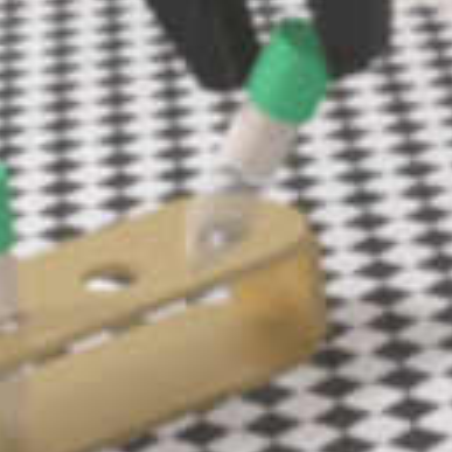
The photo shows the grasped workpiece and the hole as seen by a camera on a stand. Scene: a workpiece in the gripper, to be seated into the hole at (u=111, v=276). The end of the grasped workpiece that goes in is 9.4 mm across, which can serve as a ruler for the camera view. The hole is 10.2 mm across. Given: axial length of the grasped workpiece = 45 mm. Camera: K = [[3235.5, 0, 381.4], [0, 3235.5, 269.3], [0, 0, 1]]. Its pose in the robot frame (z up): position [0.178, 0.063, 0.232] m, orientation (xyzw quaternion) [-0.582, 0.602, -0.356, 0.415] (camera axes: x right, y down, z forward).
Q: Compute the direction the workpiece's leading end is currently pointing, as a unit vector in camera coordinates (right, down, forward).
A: [-0.41, 0.75, 0.52]
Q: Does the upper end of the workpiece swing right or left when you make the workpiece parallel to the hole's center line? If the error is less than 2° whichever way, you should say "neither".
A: Left
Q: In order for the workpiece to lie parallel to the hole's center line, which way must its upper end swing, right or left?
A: Left
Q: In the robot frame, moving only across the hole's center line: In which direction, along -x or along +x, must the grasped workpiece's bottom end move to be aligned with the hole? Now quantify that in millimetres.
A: 22.9 mm +x
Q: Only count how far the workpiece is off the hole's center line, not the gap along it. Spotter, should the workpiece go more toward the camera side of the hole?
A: No
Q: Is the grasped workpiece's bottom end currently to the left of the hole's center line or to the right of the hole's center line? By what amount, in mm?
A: 13.1 mm right
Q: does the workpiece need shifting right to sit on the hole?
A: no
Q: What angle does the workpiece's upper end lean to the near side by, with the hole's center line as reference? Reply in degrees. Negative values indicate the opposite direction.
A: 15
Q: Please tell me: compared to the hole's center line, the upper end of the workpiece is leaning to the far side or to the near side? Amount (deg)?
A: 15° to the near side
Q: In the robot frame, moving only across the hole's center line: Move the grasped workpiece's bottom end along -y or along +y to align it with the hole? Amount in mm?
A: 16.4 mm +y
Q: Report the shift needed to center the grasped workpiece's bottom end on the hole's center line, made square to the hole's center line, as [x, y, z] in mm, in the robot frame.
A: [22.9, 16.4, 0.0]
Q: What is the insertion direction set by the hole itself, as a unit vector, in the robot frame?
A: [0.00, 0.00, -1.00]
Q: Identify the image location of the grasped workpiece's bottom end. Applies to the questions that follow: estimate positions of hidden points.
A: (193,268)
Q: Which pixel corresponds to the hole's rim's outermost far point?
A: (110,264)
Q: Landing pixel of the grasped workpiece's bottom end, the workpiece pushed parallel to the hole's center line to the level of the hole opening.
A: (200,328)
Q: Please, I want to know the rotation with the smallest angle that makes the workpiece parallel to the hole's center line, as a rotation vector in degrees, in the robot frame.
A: [-30, 10, 0]
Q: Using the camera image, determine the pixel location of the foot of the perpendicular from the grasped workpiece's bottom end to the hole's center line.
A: (103,218)
